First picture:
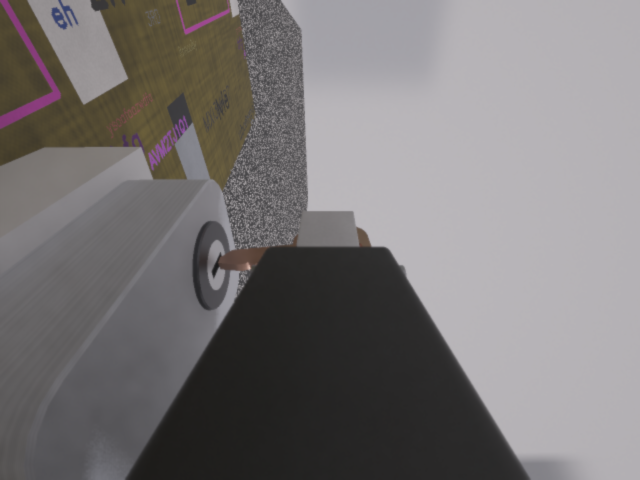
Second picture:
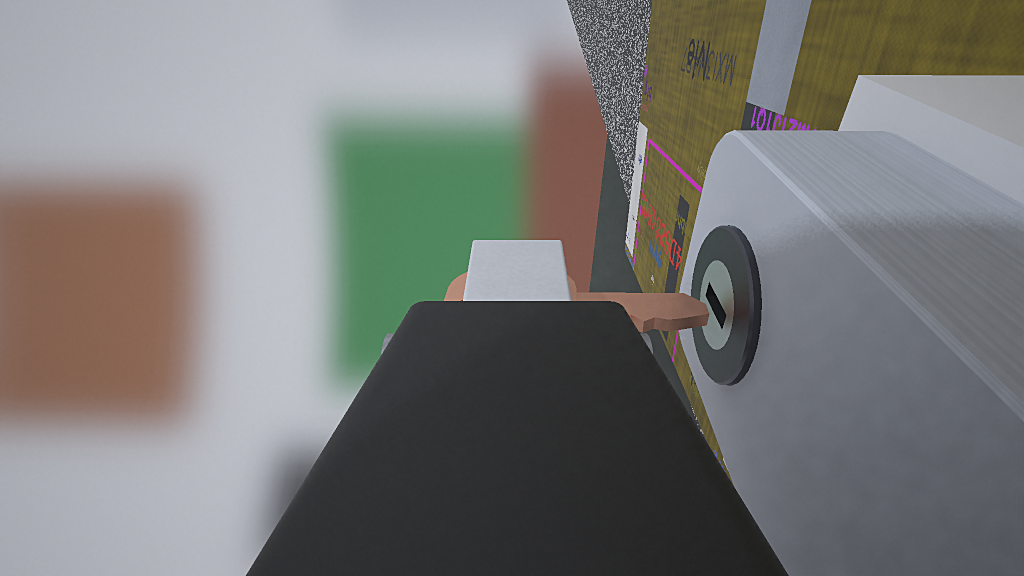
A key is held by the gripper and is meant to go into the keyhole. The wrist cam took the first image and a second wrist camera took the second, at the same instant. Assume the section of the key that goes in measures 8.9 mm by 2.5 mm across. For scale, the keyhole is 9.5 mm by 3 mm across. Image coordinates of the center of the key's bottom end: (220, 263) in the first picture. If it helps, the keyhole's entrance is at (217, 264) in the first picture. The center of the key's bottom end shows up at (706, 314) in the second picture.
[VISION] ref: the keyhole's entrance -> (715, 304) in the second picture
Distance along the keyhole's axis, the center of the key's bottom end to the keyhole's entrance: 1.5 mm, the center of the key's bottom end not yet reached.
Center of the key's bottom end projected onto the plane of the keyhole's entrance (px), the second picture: (715, 314)
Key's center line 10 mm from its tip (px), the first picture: (254, 260)
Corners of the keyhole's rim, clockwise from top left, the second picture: (709, 281), (726, 315), (722, 330), (705, 295)

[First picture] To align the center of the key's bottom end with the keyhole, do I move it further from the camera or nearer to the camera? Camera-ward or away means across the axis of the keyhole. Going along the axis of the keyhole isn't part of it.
Further
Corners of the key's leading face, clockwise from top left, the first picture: (220, 257), (222, 263), (220, 269), (218, 262)
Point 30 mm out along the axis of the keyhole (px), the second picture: (536, 303)
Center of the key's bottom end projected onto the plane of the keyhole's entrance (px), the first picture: (215, 263)
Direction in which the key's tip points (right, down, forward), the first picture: [-1.00, 0.09, -0.03]
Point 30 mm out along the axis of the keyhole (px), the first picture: (317, 263)
